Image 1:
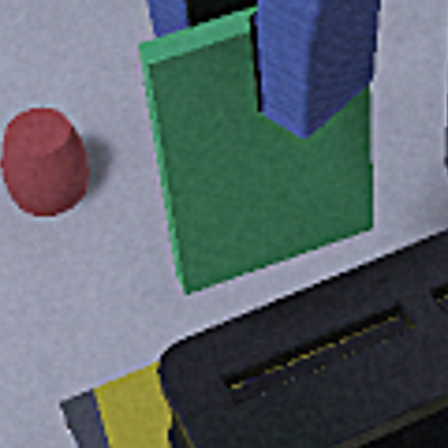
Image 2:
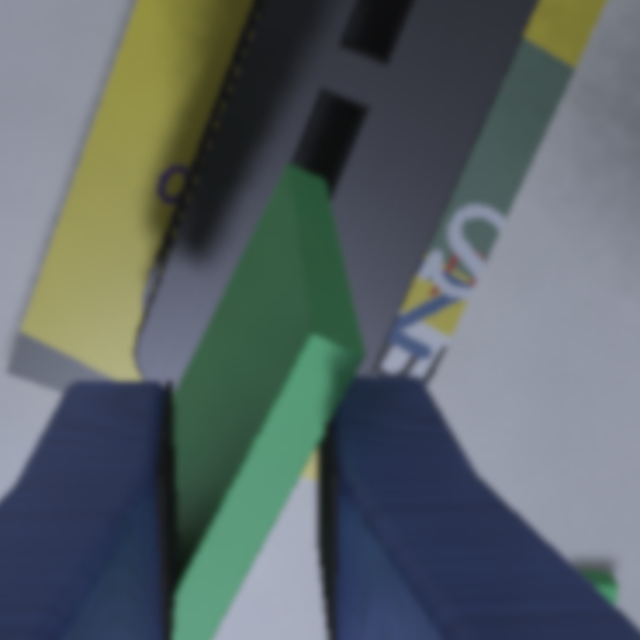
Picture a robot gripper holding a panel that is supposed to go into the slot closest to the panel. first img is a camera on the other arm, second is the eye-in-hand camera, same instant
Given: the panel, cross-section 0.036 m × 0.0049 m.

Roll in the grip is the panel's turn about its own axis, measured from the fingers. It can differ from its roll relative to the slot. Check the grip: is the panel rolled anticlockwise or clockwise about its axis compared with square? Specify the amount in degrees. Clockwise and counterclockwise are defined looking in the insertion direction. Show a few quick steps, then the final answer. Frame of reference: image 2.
Across its leading end, its midline runs from [221, 295] to [258, 312]
Square in the fingers, that would run from [219, 304] to [260, 303]
So it's rolled about 26° clockwise
Final answer: 26° clockwise
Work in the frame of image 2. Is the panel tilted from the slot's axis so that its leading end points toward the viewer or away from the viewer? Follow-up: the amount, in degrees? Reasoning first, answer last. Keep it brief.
If it were straight, the panel would be seen about 18° from end-on
It's seen about 19° from end-on
Its rear end leans 19 - 18 = 1° away from the viewer, so its leading end points toward the viewer
Final answer: 1° toward
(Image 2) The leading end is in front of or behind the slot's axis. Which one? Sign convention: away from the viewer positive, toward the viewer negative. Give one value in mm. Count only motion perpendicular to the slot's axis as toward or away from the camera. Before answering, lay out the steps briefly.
Image 2: leading end at [240, 303], slot at [292, 227]
Image 1: leading end at [275, 252], slot at [320, 350]
Let g be the gap along the axis, d the offset away from image 2's camera, and s the offset to the right in image 2
s ≈ -7.6 mm
In image 2 it looks 7.9 mm out along the axis: 0.26 g + 0.96 d + 0.07 s = 7.9
In image 1 it looks 17.2 mm out along the axis: 0.58 g - 0.65 d - 0.49 s = 17.2
Solving: g = 25.4 mm, d = 1.9 mm
Final answer: +1.9
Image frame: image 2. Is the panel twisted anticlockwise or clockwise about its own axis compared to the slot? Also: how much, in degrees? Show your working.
Across its leading end, its midline runs from [221, 295] to [258, 312]
Matched to the slot, that would run from [221, 296] to [258, 310]
So it's rolled about 4° clockwise
Final answer: 4° clockwise
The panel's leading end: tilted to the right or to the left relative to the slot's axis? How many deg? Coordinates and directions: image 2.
1° right
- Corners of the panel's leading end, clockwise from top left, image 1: [176, 275], [362, 210], [374, 229], [185, 296]
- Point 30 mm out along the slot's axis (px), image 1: [316, 248]
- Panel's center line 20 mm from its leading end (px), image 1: [268, 178]
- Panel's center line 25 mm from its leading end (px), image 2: [241, 381]
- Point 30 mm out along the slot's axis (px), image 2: [303, 293]
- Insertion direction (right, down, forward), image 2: [-0.03, -0.36, 0.93]
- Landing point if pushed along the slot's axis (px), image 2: [238, 247]
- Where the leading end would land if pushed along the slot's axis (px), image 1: [281, 337]
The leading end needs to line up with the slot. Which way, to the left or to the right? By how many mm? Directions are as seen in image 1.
7.2 mm right
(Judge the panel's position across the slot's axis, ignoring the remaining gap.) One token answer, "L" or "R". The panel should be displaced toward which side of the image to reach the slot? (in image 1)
R
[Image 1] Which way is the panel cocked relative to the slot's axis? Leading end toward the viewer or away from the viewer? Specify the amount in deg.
0°
